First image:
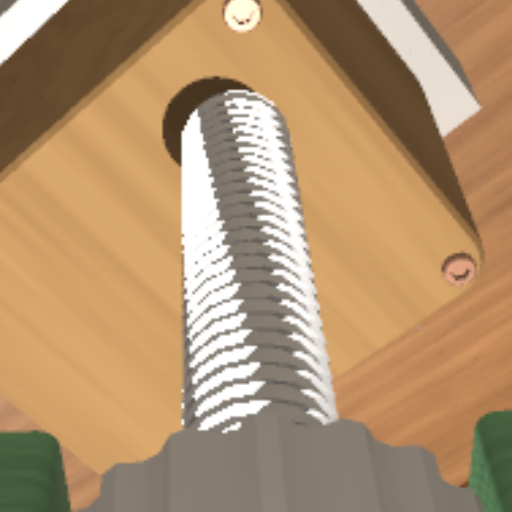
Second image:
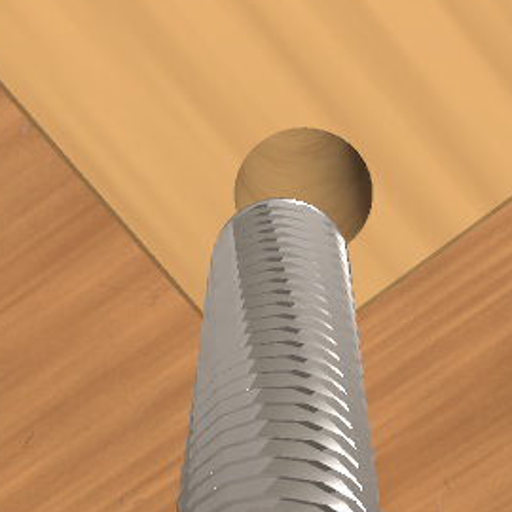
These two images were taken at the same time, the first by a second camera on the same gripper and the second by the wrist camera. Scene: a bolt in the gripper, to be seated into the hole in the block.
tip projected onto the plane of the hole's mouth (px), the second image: (280, 224)
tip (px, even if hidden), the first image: (236, 140)
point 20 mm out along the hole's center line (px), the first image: (218, 189)
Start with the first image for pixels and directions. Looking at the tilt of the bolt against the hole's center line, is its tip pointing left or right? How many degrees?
0 deg
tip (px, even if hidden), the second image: (280, 260)
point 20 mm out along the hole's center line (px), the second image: (307, 251)
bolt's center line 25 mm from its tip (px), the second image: (279, 349)
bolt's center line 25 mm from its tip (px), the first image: (243, 225)
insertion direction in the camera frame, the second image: [-0.01, -0.29, 0.96]
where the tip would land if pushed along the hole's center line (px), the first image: (234, 105)
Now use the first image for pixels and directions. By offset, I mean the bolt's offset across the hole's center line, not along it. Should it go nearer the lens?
No
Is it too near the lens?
Yes
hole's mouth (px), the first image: (216, 129)
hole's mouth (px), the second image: (303, 194)
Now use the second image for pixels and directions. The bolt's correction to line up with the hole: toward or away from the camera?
Toward
